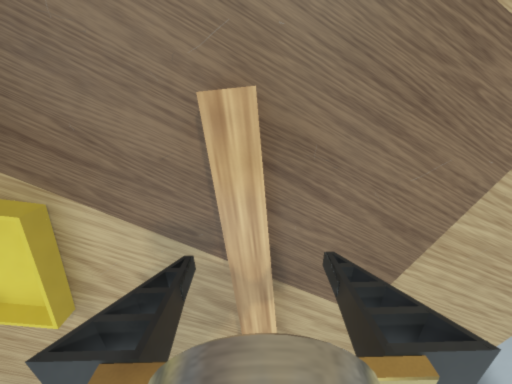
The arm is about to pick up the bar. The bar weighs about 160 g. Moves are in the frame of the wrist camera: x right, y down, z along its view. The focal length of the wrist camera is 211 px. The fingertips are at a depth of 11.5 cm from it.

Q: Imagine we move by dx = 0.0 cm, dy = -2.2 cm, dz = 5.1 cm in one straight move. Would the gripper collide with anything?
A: No.

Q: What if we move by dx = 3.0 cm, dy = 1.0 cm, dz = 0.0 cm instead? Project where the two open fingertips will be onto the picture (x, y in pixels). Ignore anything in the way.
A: (250, 281) and (379, 277)

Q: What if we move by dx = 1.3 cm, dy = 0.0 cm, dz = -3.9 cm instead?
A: (198, 297) and (392, 292)
